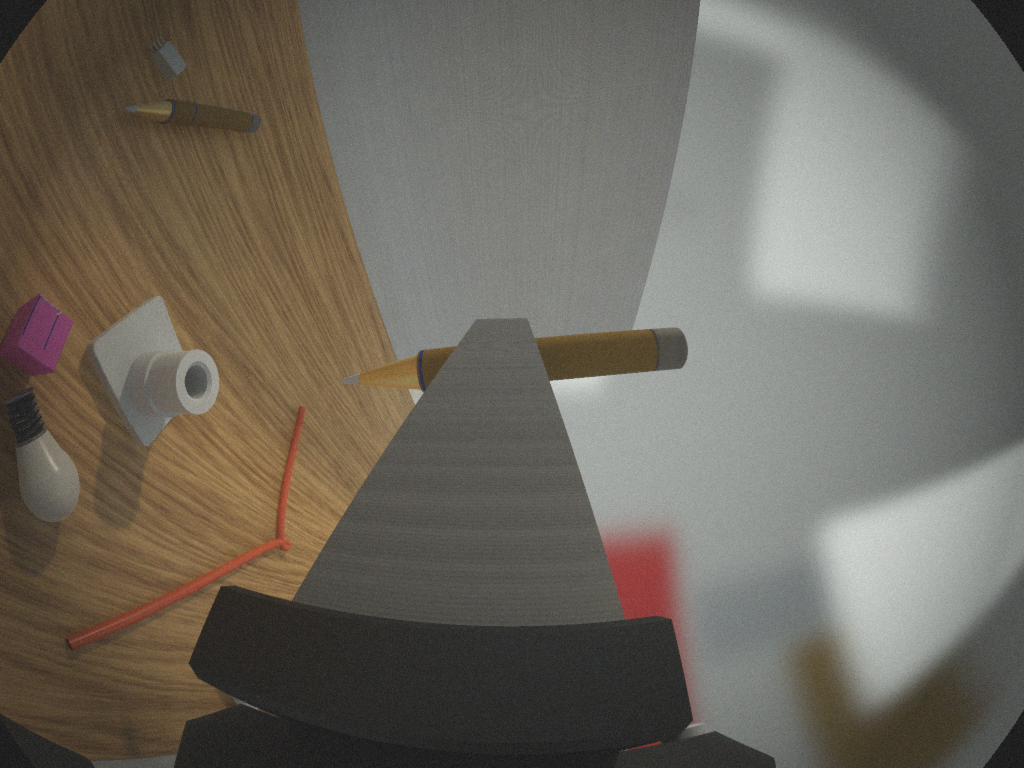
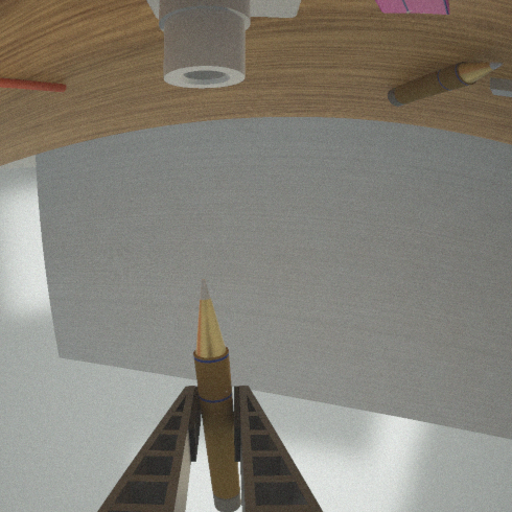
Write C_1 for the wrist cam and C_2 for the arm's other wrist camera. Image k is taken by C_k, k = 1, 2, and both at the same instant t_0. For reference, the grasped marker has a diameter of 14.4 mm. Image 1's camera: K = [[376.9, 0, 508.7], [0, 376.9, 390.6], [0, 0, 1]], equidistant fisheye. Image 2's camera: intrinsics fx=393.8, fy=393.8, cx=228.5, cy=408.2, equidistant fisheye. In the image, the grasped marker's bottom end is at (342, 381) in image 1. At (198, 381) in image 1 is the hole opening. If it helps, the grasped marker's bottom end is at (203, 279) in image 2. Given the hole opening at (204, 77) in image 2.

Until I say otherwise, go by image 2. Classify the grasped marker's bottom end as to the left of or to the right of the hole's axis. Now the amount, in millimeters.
1 mm left
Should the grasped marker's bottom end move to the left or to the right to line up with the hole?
Right
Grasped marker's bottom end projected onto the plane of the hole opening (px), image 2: (201, 77)
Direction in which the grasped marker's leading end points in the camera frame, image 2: [-0.08, -0.84, -0.54]
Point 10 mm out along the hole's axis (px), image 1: (212, 381)
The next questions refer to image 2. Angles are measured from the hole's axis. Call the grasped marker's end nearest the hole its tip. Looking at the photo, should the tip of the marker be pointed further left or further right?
It should be pointed further right.
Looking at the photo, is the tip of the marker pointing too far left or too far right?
It's pointing too far left.
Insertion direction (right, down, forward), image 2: [0.00, -0.86, -0.51]
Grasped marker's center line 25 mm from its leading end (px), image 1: (408, 373)
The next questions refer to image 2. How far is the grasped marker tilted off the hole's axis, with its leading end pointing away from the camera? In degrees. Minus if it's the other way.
-1.8
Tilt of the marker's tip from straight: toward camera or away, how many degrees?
Toward, 1.8°
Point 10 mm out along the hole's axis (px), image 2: (204, 102)
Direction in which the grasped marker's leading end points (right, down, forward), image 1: [-0.99, 0.10, 0.03]
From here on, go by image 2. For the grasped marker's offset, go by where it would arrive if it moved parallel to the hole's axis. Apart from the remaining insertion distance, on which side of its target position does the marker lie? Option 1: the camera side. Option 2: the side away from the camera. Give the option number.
1
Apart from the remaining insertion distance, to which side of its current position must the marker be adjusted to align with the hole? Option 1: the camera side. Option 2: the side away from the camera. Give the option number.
2
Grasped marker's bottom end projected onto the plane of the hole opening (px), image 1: (198, 385)
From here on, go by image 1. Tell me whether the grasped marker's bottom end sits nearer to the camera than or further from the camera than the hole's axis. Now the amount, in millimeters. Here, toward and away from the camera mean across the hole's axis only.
0 mm
